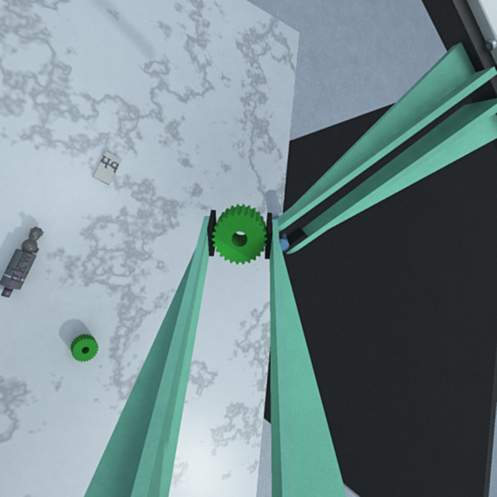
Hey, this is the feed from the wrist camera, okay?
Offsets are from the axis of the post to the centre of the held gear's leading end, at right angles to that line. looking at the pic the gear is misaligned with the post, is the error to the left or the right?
to the left
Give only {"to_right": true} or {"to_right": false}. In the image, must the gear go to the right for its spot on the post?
{"to_right": true}
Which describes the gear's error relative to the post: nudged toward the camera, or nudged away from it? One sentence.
It's nudged toward the camera.
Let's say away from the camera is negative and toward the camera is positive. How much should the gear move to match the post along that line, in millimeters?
-10.6 mm
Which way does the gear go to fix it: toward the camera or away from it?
Away from the camera, 10.6 mm.
